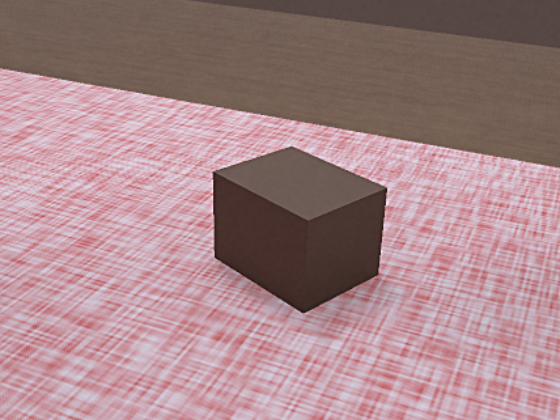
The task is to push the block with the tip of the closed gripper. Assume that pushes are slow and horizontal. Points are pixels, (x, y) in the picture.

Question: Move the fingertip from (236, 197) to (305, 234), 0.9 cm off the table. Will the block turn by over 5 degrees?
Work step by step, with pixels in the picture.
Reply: In the picture, it goes mostly right.
The center of mass is at (297, 224). Projected to the push's height, it's at (296, 250).
The push's line passes above the center of mass.
Pushing right, above the center of mass, turns it clockwise.
Answer: Yes
